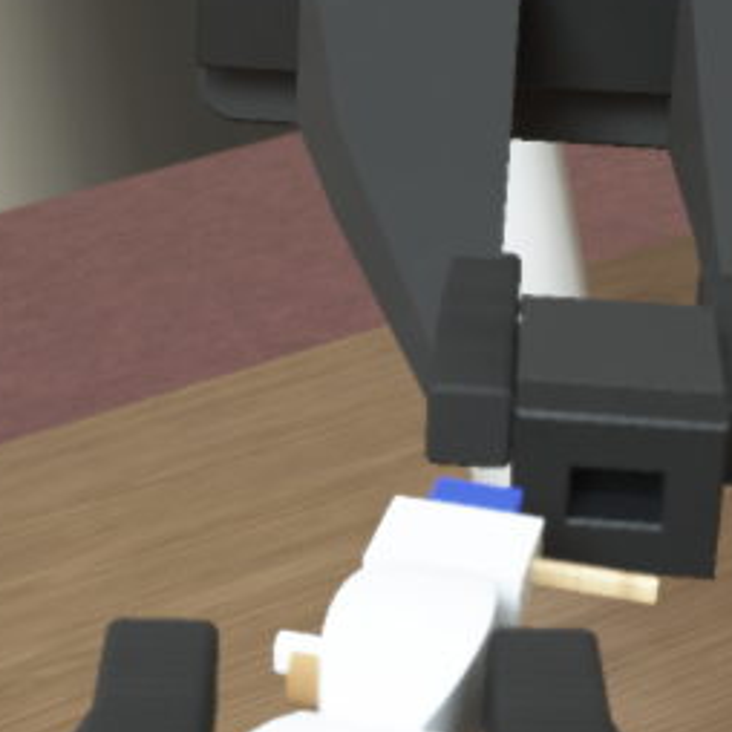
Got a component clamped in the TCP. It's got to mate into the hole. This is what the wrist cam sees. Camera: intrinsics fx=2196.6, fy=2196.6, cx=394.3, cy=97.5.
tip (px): [479, 504]
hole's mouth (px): [616, 498]
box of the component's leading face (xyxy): [437, 475, 523, 533]
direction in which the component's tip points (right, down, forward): [0.24, -0.29, 0.93]
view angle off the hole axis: 29.8°
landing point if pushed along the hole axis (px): [483, 454]
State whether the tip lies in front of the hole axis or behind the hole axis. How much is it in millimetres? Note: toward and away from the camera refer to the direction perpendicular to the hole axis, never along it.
3.9 mm in front
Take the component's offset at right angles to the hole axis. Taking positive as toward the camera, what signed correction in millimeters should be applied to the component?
-3.9 mm
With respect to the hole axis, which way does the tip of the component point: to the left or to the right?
right
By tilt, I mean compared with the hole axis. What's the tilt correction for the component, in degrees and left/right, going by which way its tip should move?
9.5° left
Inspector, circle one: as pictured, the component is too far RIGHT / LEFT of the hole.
Left
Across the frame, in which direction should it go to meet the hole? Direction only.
right
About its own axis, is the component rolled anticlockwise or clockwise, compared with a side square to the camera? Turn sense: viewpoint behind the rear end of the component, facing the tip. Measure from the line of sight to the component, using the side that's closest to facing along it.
anticlockwise
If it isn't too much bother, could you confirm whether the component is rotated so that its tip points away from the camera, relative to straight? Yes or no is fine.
Yes
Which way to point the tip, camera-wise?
Toward the camera.
